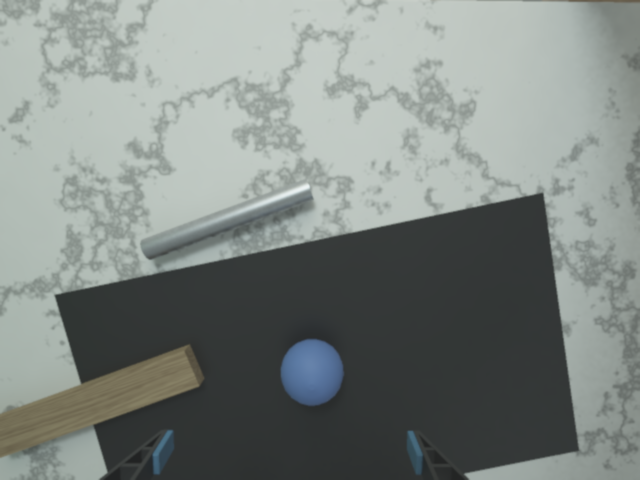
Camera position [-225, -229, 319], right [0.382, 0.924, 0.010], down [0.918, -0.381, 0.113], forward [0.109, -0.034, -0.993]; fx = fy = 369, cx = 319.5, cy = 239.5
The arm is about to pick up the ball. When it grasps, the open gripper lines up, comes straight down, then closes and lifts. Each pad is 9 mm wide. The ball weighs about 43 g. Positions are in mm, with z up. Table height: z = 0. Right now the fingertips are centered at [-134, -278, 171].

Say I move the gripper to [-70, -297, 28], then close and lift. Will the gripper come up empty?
Yes

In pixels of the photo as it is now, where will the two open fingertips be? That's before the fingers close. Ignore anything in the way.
[251, 402] and [371, 403]

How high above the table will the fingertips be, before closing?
28 mm

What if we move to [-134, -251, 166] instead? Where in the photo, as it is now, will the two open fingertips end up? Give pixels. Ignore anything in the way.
[234, 409] and [461, 410]

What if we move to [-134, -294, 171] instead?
[141, 452] and [373, 452]
